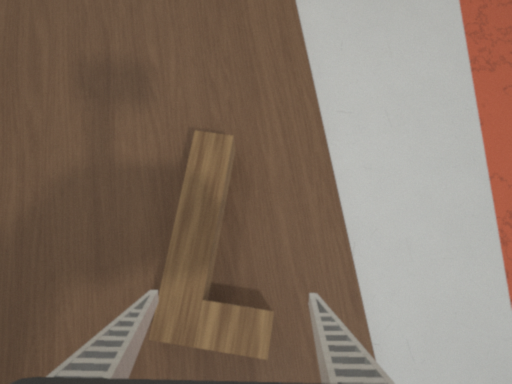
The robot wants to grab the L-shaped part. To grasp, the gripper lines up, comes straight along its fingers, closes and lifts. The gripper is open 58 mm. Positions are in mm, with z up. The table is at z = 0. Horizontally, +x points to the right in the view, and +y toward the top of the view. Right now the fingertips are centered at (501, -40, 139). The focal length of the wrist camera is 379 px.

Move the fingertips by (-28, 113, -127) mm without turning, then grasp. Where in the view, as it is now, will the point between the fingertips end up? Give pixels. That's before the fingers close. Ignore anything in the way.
(210, 151)

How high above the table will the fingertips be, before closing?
13 mm

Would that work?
Yes

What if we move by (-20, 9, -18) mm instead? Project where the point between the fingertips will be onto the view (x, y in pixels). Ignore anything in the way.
(191, 276)
